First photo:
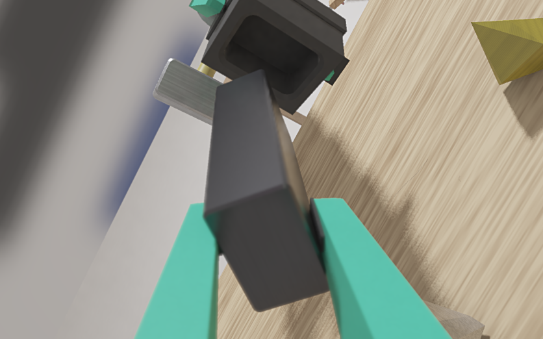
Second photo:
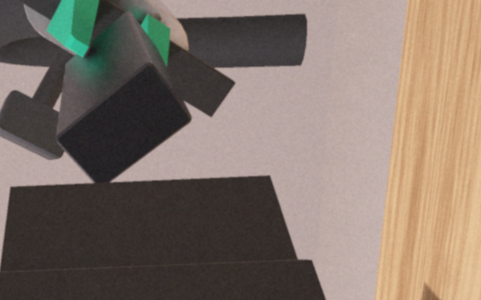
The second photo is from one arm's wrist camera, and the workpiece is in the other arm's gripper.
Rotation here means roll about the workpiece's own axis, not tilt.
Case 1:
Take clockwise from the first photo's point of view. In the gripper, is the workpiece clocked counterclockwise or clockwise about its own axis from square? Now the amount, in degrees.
Counterclockwise, 21°

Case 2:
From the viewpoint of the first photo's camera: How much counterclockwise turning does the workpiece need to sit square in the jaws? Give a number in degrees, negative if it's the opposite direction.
-21

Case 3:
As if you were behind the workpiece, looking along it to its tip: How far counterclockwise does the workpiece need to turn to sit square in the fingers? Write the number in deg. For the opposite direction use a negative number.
-21

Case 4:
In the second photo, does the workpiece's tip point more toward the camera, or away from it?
Toward
